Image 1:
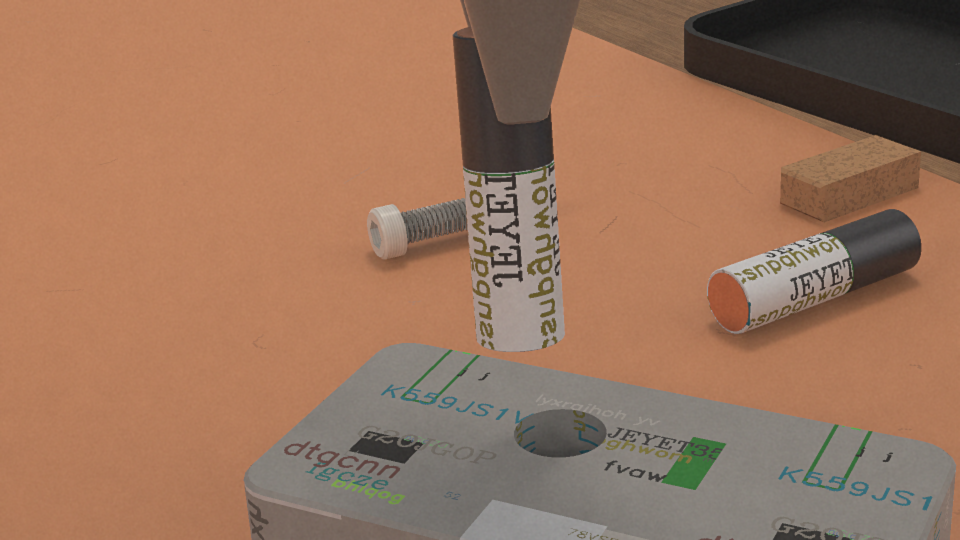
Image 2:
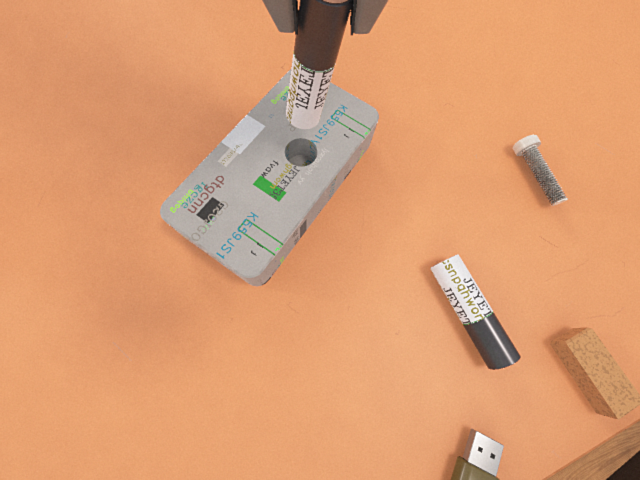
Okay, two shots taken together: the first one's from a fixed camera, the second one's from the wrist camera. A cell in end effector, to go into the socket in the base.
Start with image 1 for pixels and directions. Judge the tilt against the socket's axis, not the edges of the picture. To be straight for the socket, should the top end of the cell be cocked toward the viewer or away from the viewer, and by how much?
Toward the viewer, 8°
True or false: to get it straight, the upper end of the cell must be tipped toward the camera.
True
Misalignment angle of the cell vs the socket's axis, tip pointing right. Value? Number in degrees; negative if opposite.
1
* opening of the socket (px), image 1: (560, 432)
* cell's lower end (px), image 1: (520, 338)
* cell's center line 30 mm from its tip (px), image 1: (508, 157)
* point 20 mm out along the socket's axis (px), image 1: (556, 325)
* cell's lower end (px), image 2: (303, 115)
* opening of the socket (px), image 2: (301, 152)
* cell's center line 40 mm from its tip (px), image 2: (321, 22)
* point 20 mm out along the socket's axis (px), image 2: (300, 123)
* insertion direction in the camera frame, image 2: [-0.05, 0.30, 0.95]
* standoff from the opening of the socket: 18.0 mm
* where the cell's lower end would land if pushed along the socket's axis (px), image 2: (303, 141)
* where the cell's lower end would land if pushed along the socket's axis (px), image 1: (525, 434)
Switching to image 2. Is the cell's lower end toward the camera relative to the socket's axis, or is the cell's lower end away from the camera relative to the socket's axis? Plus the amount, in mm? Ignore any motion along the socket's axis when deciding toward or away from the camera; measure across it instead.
away, 5.7 mm
